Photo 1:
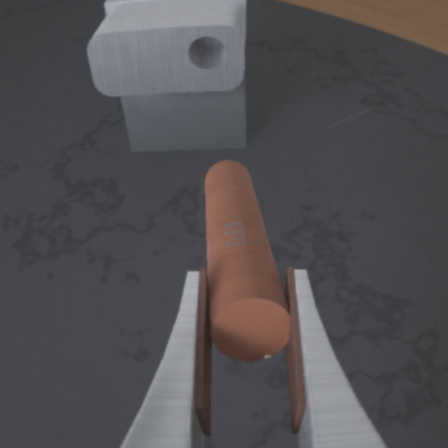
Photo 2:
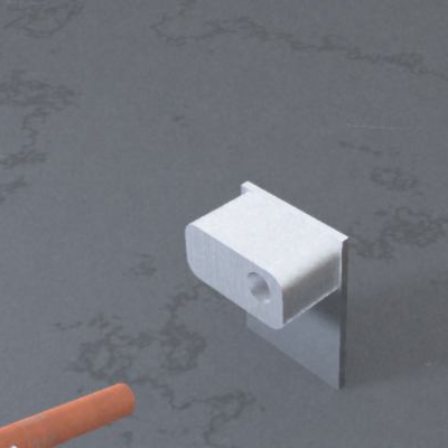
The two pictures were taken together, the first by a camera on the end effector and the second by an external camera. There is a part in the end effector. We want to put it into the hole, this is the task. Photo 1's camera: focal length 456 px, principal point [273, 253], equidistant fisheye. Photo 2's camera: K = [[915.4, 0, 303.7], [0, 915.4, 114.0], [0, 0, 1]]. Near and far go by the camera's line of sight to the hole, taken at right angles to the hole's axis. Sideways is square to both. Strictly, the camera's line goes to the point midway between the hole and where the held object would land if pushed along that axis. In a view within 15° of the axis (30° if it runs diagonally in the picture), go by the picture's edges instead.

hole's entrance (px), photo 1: [207, 53]
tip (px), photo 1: [228, 181]
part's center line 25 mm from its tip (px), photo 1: [233, 218]
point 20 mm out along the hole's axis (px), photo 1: [203, 74]
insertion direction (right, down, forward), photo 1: [-0.05, -0.77, 0.63]
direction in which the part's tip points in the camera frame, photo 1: [-0.14, -0.50, 0.86]
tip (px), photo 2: [123, 399]
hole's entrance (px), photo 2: [258, 287]
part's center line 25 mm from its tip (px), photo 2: [75, 418]
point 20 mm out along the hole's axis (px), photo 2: [227, 307]
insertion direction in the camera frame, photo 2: [0.69, -0.35, 0.63]
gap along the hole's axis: 86.9 mm
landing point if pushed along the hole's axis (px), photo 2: [275, 298]
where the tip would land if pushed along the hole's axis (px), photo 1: [233, 51]
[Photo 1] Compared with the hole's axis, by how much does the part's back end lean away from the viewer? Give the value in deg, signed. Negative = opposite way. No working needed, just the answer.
-21
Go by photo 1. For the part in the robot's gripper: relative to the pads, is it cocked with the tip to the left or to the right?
left
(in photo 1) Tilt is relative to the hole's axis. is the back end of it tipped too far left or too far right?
right
